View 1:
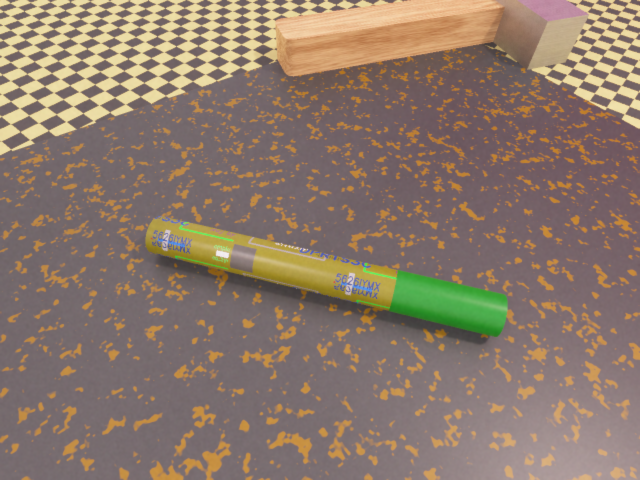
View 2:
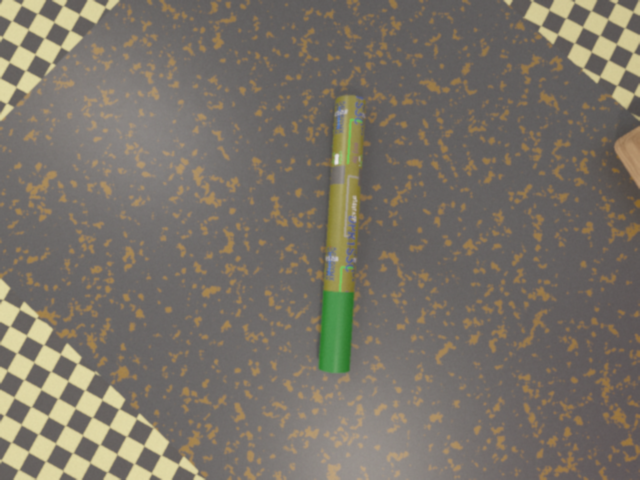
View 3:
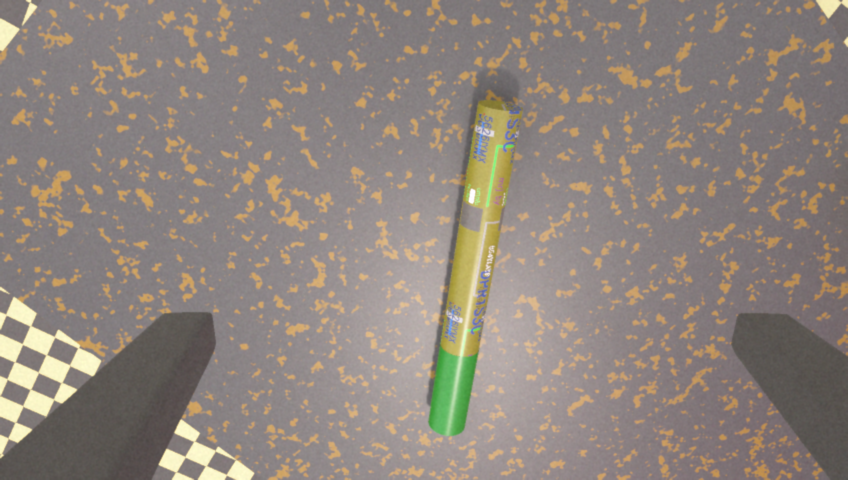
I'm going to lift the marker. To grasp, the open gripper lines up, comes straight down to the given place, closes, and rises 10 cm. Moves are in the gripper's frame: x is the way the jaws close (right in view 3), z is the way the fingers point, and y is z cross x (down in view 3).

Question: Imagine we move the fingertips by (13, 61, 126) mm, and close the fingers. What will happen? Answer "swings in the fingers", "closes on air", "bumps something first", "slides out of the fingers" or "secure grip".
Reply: closes on air

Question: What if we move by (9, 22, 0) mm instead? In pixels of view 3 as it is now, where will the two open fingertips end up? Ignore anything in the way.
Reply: (277, 434) and (759, 434)

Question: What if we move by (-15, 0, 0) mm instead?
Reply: (125, 329) and (646, 330)
